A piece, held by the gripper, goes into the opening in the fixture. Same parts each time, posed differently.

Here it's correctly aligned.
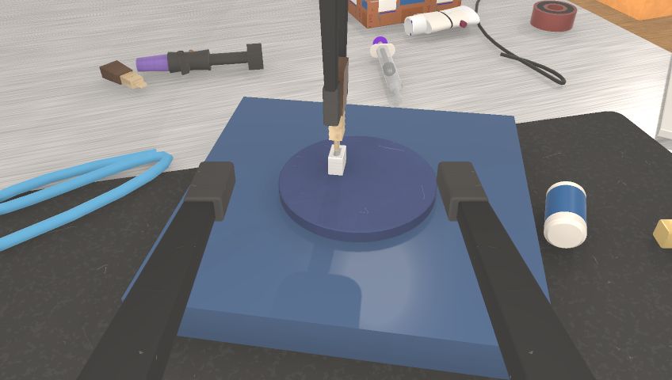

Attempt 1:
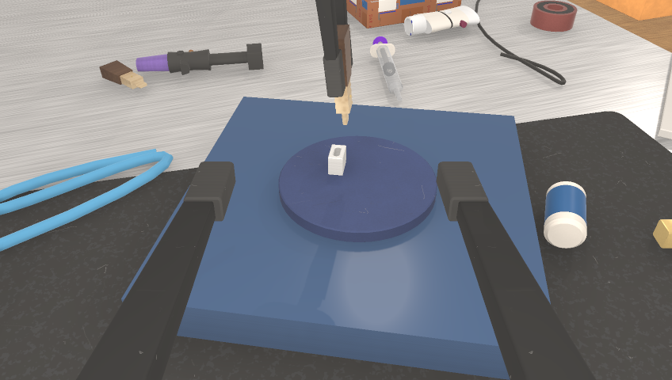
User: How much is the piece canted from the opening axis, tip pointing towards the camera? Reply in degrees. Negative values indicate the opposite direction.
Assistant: 0

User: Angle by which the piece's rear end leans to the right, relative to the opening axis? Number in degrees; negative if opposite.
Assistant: -5

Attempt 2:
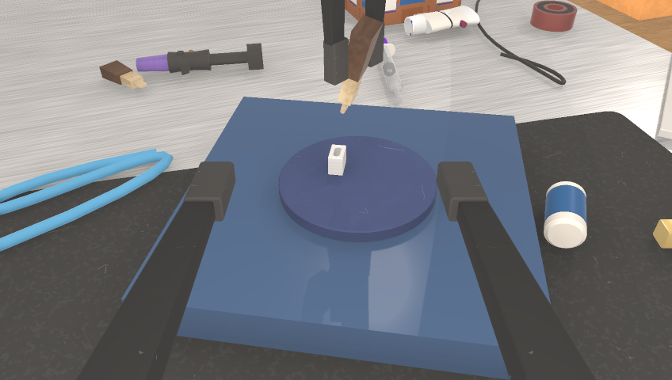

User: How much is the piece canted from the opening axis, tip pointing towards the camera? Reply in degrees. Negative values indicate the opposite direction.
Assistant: -10

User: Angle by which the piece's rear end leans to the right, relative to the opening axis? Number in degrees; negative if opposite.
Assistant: 12

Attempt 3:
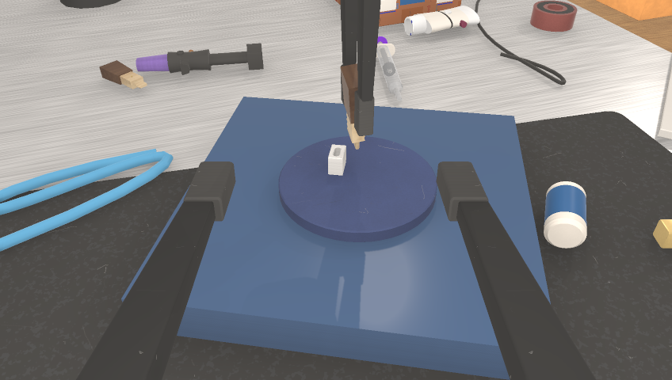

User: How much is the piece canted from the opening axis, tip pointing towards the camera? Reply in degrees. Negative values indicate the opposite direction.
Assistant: -14

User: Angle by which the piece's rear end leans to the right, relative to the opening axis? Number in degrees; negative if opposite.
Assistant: -2

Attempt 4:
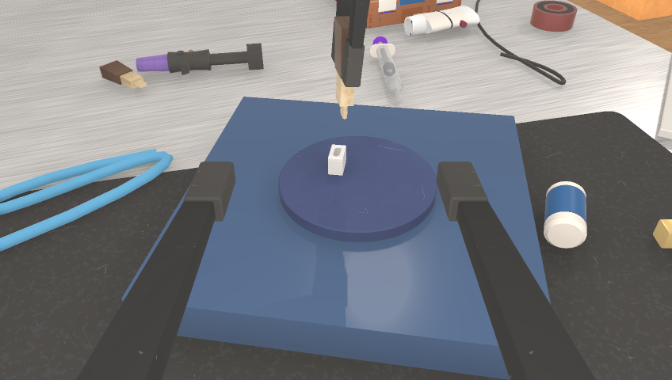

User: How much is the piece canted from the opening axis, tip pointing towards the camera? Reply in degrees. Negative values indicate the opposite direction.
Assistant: 3

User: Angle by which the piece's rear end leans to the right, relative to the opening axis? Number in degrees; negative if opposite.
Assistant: 2

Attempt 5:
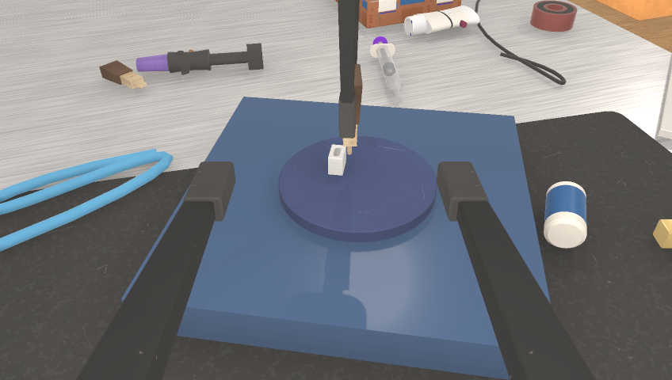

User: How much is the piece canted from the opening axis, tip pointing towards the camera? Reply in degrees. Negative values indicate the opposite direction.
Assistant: -10

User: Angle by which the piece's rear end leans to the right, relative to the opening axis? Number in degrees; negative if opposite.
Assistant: 0

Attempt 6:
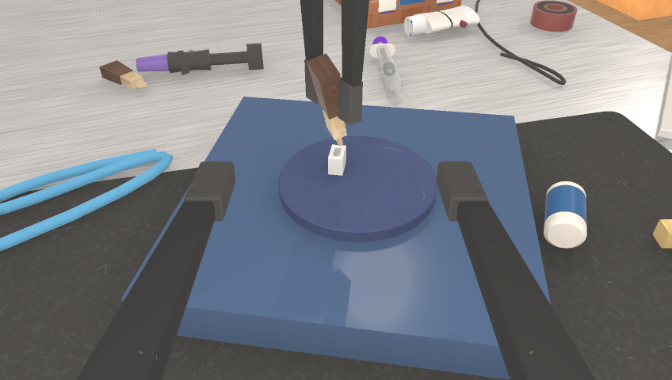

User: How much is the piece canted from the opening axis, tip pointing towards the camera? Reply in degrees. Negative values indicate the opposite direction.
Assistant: -13

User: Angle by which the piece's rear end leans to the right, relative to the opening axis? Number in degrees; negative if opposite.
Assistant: -8

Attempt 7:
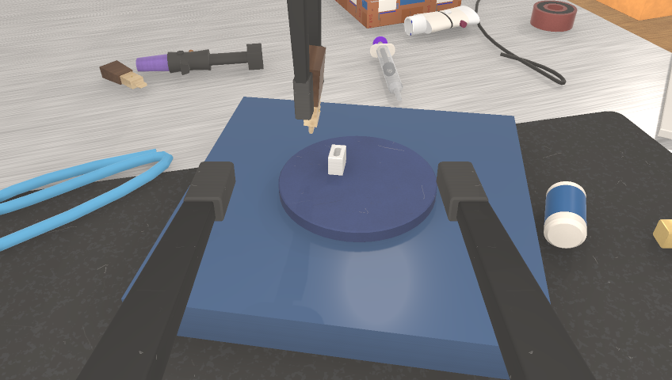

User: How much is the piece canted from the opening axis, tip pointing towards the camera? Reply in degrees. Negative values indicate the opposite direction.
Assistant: -16

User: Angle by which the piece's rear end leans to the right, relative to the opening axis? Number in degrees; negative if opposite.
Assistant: 2
